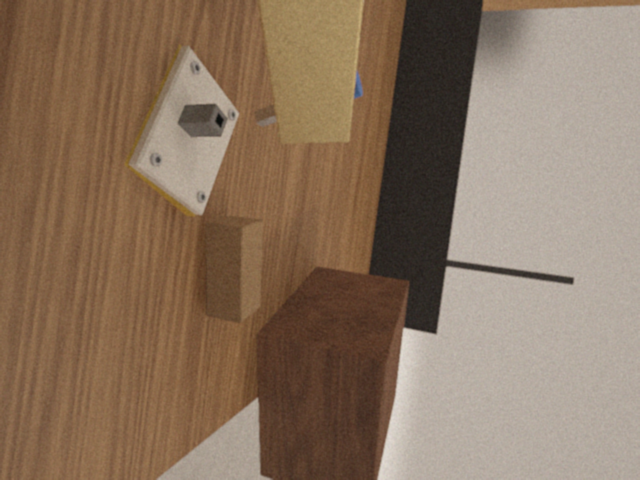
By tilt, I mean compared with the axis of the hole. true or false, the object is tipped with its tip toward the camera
true
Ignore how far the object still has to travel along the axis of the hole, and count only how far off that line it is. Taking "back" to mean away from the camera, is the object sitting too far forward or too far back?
too far forward
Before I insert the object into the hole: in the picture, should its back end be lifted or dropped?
Dropped
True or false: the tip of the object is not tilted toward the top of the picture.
True
